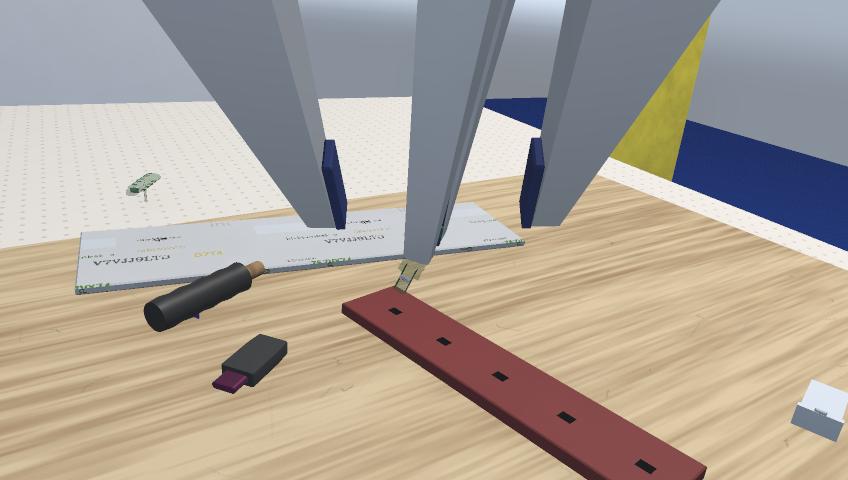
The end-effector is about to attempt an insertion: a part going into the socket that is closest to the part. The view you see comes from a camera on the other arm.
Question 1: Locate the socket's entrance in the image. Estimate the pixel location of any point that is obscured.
(395, 311)

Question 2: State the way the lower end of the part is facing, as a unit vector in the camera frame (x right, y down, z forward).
[-0.44, 0.86, 0.24]

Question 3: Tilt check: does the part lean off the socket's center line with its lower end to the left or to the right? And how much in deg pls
22° left

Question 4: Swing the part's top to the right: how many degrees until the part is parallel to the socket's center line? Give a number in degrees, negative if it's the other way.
-22

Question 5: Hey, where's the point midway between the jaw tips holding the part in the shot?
(424, 247)

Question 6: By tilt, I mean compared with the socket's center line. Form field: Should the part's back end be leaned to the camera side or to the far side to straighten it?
The back end should be leaned 7° to the camera side.

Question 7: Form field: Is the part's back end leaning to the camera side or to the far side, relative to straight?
The back end leans 7° to the far side.

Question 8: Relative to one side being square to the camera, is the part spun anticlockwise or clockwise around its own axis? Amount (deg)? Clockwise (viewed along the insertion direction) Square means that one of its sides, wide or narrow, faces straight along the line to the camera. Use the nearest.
Unclear from this view: probably between 45° clockwise and 4° clockwise. A closer look or another angle would help.

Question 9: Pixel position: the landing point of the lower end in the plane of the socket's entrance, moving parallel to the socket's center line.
(397, 312)

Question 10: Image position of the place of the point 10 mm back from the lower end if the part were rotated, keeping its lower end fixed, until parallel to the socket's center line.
(400, 266)

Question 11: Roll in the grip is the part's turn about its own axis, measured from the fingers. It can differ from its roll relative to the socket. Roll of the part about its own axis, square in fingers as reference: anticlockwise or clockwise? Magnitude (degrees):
Can't tell exactly from this view: probably between 22° clockwise and 18° anticlockwise. A closer look or another angle would help.

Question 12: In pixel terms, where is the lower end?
(399, 291)

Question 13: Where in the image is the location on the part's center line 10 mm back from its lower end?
(411, 267)

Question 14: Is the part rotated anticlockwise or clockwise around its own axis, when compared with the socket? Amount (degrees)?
Hard to tell from this view: somewhere between 13° anticlockwise and 53° anticlockwise. A closer look or another angle would help.

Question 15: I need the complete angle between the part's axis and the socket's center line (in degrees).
23

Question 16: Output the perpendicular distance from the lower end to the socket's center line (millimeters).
1
